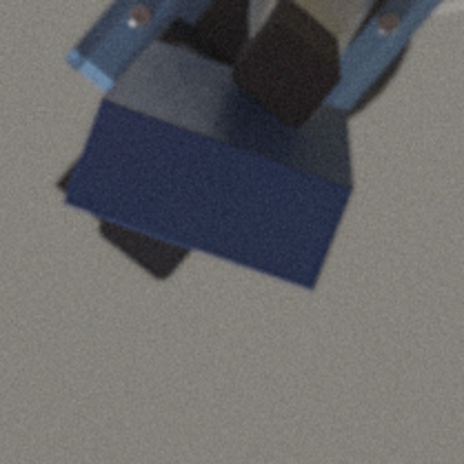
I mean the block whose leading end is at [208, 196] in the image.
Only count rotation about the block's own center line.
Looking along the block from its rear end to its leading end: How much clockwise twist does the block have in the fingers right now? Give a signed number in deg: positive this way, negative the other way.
20
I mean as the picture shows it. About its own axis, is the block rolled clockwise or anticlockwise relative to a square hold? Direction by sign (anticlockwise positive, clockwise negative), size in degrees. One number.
20
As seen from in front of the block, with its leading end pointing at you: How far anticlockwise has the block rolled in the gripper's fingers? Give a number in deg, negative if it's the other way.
20
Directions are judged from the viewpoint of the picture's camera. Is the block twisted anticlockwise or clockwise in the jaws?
Anticlockwise
